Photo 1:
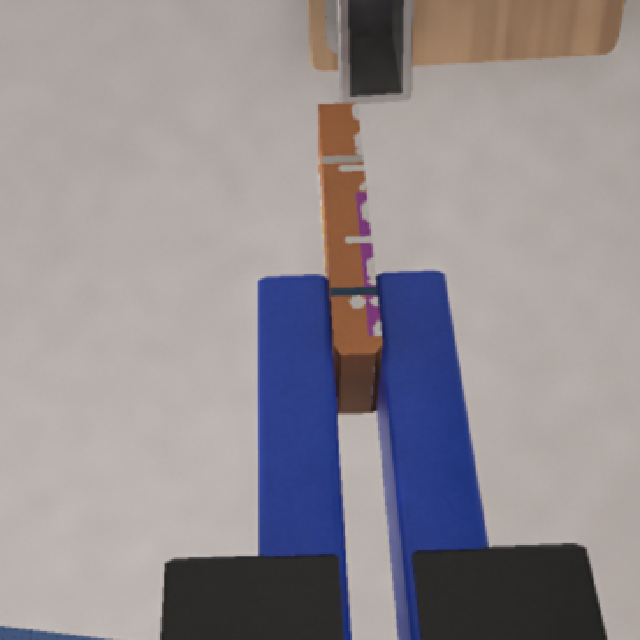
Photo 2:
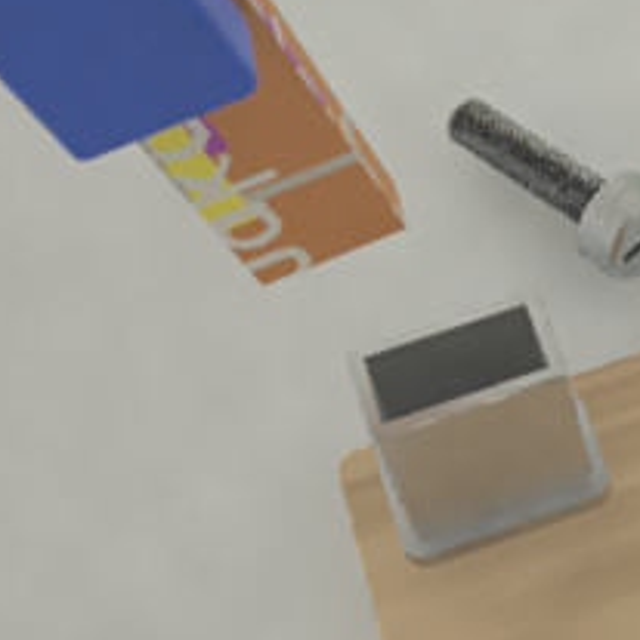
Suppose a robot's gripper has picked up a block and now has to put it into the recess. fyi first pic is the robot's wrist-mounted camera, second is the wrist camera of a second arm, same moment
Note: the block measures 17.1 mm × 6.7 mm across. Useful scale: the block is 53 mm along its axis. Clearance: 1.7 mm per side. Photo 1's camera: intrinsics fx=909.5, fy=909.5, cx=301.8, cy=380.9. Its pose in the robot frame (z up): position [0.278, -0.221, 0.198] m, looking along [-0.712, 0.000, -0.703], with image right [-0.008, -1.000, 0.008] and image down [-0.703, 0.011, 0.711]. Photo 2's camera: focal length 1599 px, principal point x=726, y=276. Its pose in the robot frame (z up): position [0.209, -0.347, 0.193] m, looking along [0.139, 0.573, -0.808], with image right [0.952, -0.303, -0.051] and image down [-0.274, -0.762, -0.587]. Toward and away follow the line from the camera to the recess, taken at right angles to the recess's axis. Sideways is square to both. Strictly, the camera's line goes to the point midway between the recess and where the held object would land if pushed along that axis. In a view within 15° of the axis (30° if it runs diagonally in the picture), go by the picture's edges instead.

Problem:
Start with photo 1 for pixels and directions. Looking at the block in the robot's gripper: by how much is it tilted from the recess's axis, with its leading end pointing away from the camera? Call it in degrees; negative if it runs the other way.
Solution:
-10
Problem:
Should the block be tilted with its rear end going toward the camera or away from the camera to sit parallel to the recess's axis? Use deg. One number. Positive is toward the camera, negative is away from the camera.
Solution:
10
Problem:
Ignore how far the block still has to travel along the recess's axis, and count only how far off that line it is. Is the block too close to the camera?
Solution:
No.
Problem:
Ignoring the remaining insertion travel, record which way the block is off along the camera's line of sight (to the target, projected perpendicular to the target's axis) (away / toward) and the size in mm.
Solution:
Away, 8 mm
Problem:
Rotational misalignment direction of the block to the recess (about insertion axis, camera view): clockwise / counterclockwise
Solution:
clockwise
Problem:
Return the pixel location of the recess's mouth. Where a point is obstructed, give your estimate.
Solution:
x=376, y=44
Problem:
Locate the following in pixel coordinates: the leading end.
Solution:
x=336, y=139
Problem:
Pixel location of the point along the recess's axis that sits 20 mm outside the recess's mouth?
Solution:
x=383, y=97
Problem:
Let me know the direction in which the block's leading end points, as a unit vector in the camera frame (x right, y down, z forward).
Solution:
[-0.03, -0.82, 0.57]
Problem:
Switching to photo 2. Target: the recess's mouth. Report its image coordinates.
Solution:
x=455, y=362
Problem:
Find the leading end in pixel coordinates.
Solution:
x=333, y=239
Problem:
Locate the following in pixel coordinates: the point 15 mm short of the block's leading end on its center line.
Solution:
x=274, y=162
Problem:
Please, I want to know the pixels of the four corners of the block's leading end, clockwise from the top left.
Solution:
x=267, y=249, x=392, y=198, x=400, y=229, x=274, y=281
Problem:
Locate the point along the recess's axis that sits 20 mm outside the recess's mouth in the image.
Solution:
x=421, y=263
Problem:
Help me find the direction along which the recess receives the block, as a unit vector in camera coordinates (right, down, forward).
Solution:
[0.05, 0.59, 0.81]
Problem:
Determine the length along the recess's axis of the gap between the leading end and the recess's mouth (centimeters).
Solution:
1.9 cm
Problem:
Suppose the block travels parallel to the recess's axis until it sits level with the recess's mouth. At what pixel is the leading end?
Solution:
x=371, y=332
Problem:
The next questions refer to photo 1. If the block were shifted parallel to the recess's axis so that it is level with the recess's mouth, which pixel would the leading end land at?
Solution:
x=333, y=88
